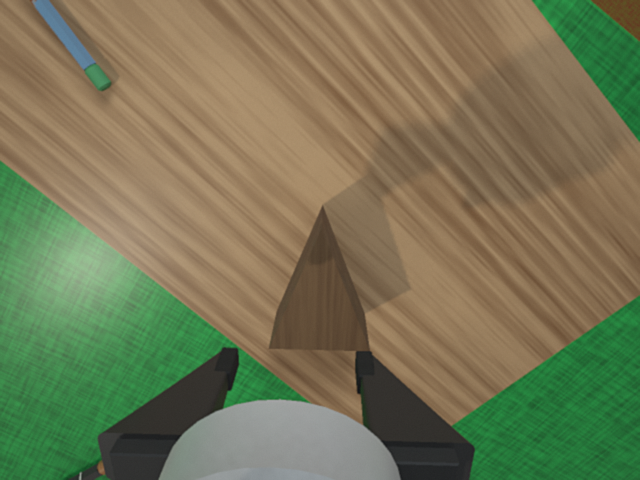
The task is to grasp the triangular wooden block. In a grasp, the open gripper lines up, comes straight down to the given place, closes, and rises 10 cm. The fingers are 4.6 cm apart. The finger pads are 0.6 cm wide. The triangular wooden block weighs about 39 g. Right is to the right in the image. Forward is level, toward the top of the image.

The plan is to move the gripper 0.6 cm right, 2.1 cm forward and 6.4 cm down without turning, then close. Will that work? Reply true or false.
true

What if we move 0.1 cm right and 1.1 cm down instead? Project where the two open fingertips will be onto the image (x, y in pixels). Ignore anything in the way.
[247, 340] and [357, 343]

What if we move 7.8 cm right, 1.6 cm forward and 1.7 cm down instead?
[431, 301] and [542, 304]

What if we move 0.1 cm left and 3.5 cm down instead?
[250, 310] and [348, 312]

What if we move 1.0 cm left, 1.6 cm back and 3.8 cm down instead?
[235, 335] and [329, 338]

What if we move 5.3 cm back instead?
[247, 455] and [352, 458]

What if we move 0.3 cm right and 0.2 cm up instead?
[244, 359] and [361, 362]

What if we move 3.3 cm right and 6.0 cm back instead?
[322, 468] and [426, 471]
